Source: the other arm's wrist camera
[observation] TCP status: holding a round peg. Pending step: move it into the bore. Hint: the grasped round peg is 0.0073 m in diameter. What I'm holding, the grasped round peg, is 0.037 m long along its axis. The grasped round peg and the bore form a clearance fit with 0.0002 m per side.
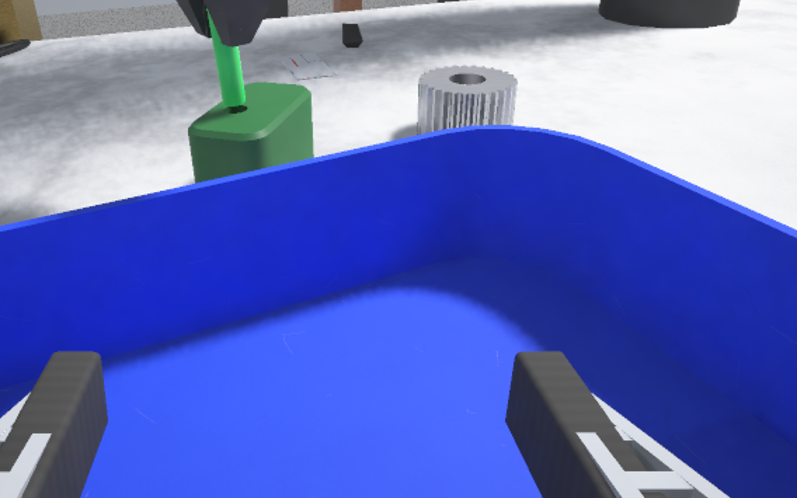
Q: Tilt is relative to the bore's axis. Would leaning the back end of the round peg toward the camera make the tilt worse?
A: Yes
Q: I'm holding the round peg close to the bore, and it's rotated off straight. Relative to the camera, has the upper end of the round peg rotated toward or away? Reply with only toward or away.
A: toward
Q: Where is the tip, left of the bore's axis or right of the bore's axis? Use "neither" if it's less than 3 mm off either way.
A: neither
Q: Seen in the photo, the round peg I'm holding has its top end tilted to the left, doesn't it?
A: Yes
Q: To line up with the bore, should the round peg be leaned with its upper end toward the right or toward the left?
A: Its upper end should be leaned toward the right.
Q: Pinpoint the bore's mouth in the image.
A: (235,109)
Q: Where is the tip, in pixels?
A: (234,100)
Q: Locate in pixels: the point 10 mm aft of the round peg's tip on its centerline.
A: (229,72)
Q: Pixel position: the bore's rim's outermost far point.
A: (235,105)
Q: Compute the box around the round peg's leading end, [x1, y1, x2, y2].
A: [222, 95, 245, 106]
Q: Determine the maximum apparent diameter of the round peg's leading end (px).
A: 23
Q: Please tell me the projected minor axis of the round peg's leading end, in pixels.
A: 11
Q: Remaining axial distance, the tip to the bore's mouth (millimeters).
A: 3.2 mm
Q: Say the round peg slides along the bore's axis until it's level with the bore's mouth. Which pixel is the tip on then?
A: (235,110)
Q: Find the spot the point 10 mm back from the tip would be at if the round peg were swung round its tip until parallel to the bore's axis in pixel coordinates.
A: (231,70)
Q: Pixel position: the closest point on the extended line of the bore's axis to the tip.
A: (234,99)
